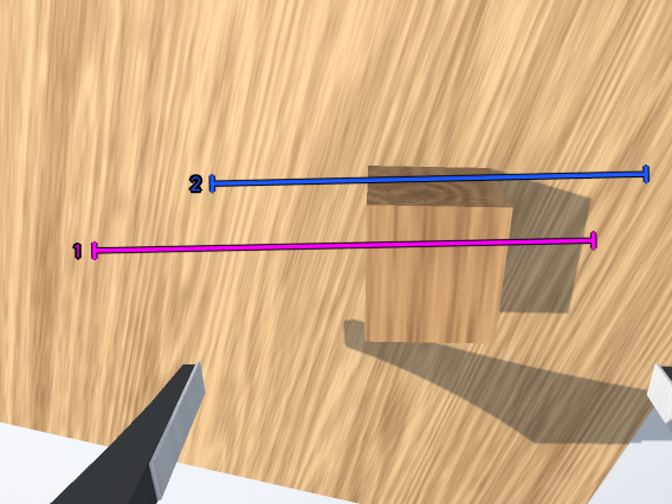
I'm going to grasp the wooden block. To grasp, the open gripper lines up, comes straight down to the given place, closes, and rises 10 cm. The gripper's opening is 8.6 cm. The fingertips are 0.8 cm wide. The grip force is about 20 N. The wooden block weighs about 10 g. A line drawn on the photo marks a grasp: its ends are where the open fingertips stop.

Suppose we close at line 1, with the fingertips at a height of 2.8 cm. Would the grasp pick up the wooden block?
No
